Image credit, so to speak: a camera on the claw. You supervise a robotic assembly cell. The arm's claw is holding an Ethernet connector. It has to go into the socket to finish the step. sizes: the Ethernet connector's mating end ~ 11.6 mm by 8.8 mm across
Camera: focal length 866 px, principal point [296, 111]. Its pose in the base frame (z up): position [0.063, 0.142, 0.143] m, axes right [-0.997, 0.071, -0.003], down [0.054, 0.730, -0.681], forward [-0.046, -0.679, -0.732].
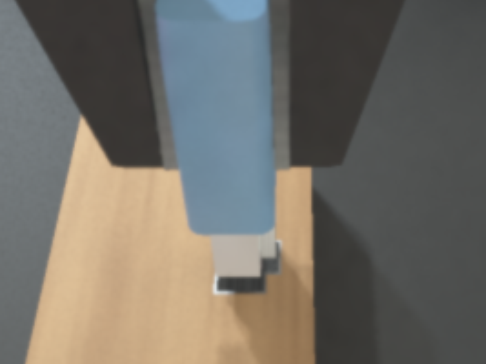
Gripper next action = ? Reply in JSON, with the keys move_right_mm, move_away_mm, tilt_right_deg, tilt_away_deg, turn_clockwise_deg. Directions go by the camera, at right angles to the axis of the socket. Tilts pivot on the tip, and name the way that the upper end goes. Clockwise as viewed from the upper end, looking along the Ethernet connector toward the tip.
{"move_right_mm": 0.1, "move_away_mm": -0.1, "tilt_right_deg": 0, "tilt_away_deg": 0, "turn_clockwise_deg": 0}

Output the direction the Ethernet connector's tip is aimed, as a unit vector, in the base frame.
[0.00, 0.00, -1.00]

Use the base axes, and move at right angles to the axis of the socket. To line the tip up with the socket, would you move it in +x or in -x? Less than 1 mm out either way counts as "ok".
ok

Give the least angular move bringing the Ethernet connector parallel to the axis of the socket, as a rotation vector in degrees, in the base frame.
[0, 0, 0]

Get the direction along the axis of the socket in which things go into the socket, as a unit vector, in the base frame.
[0.00, 0.00, -1.00]

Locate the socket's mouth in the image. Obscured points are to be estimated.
[241, 257]

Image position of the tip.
[239, 244]

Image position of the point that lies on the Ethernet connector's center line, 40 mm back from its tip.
[222, 51]

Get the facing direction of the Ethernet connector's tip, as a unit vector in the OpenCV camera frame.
[0.00, 0.68, 0.73]

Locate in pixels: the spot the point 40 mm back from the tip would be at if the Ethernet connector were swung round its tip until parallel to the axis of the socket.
[222, 51]
